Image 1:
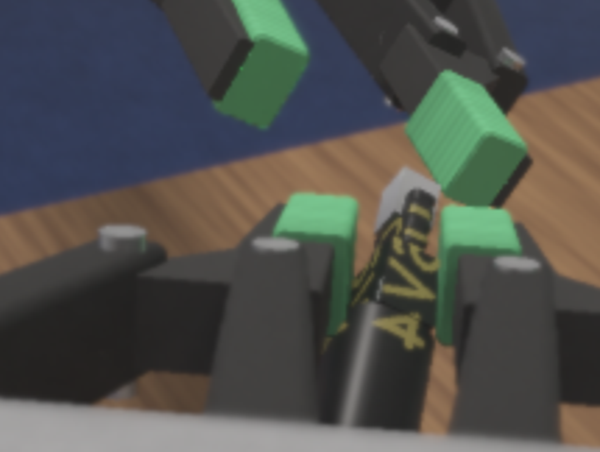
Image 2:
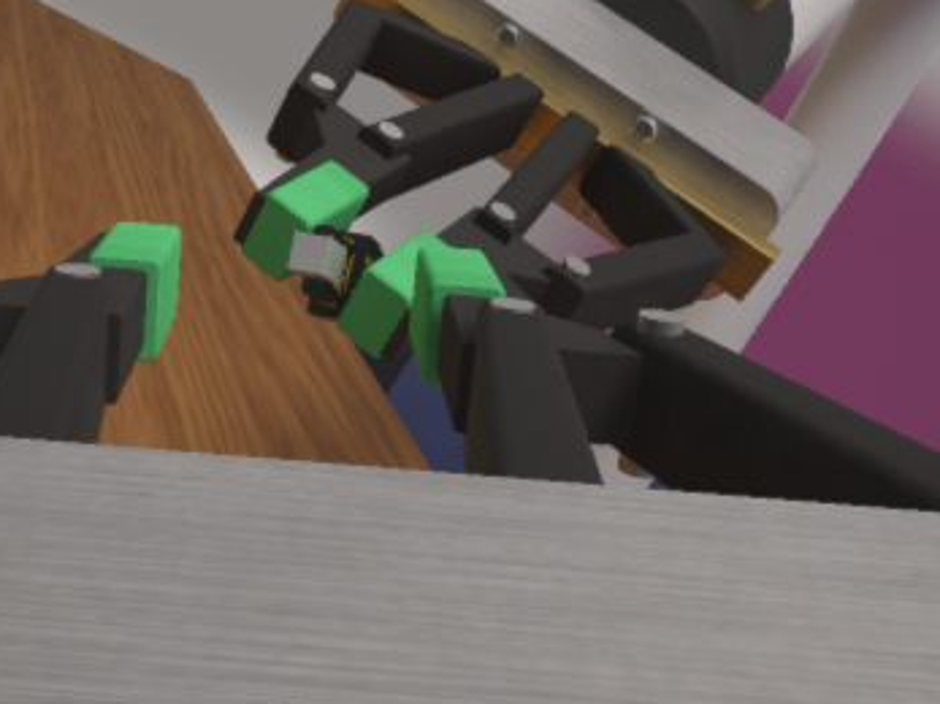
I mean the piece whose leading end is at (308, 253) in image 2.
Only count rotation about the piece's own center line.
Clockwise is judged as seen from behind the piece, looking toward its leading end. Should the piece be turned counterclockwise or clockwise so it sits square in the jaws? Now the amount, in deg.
Counterclockwise, 26.9 deg
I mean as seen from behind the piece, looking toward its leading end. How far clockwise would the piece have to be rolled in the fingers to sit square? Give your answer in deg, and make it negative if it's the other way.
-26.9
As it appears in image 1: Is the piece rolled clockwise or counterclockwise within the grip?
Clockwise
